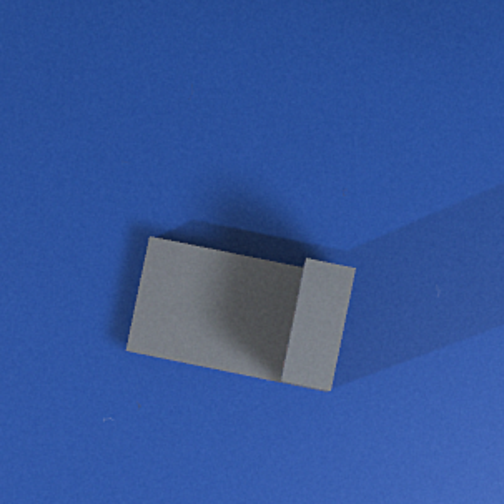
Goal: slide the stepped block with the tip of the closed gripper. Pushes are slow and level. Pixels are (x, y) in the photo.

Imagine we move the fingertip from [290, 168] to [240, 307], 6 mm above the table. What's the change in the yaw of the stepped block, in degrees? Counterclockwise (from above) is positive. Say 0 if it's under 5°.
36
